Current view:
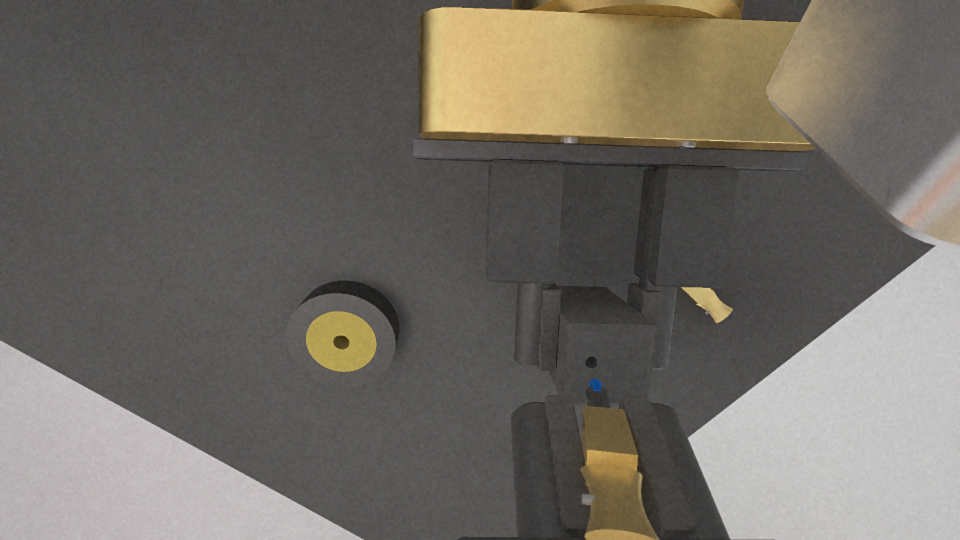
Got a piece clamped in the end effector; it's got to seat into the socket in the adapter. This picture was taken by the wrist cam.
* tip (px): (595, 384)
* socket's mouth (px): (591, 362)
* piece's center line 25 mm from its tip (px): (602, 425)
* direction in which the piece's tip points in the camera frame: [0.19, -0.13, 0.97]
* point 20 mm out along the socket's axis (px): (612, 393)
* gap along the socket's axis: 10.6 mm
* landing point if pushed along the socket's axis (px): (585, 368)
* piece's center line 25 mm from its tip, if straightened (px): (626, 433)

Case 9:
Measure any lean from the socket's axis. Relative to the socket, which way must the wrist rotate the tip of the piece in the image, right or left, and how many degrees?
Left, 12 degrees

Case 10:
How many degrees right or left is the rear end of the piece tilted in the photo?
12° left.

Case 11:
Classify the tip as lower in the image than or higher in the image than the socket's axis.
lower

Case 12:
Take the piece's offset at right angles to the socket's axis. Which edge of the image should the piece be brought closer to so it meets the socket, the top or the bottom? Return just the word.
top

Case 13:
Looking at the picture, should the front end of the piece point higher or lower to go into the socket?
higher

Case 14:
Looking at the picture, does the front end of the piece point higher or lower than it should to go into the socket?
lower

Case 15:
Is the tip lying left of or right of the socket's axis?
left

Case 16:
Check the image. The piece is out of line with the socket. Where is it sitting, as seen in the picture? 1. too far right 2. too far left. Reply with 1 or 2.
2
